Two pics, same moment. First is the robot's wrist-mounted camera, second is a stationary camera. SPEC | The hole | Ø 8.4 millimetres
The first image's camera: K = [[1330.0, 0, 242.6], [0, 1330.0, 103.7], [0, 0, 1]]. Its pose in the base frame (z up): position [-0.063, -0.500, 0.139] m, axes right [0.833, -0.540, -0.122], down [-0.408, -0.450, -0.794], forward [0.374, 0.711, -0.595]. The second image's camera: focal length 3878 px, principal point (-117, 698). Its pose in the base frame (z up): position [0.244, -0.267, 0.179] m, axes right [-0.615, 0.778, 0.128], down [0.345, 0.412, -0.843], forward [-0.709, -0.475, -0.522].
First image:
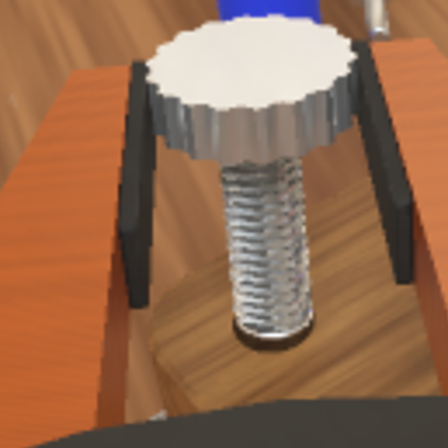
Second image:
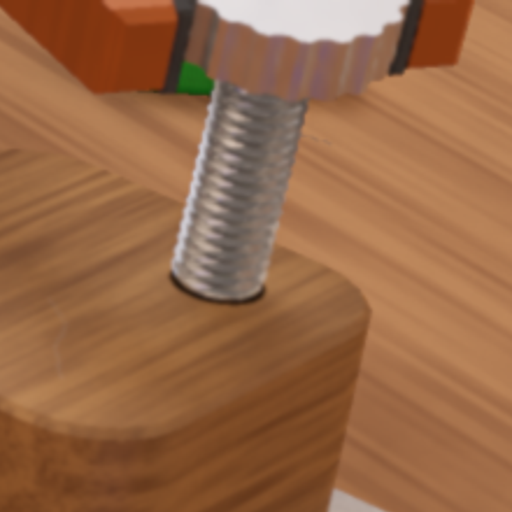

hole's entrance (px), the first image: (273, 322)
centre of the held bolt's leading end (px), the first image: (274, 316)
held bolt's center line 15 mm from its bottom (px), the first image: (262, 190)
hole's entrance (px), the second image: (217, 283)
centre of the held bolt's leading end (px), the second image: (217, 275)
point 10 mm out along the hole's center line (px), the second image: (238, 175)
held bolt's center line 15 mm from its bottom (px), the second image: (254, 126)
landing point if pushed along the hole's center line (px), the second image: (216, 283)
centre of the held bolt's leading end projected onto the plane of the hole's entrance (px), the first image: (274, 321)
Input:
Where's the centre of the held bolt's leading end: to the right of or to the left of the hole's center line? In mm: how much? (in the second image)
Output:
0.1 mm left
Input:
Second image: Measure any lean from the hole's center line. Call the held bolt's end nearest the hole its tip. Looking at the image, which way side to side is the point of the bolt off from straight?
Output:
Left
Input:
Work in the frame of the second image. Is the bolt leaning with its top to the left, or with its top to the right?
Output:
Top to the right
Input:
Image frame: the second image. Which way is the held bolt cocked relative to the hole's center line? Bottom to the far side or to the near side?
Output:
far side
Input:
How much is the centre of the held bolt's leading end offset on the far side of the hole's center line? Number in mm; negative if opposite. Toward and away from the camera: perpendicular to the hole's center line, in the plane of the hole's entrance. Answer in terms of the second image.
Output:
-0.1
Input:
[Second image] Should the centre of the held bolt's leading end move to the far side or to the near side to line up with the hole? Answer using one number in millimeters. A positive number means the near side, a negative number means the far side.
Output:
-0.1
